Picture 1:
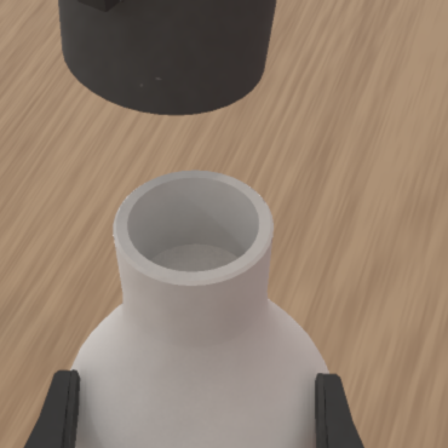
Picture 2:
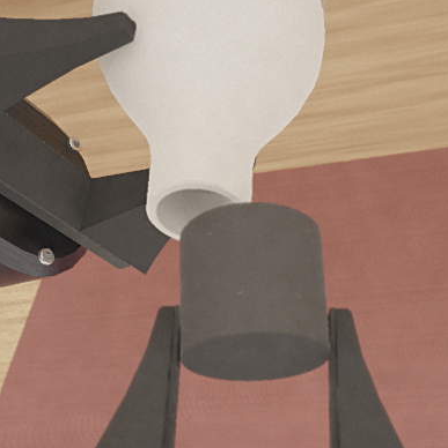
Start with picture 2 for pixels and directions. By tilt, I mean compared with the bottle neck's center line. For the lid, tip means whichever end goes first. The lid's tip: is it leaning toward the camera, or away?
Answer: toward
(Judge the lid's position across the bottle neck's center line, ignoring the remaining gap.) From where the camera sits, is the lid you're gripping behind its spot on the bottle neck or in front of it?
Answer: In front
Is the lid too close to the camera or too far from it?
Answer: Too close
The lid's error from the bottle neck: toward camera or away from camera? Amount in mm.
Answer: Toward camera, 13.2 mm.
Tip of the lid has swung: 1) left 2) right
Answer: 1
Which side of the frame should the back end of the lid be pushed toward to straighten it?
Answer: Left
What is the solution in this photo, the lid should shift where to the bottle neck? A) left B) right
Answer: A
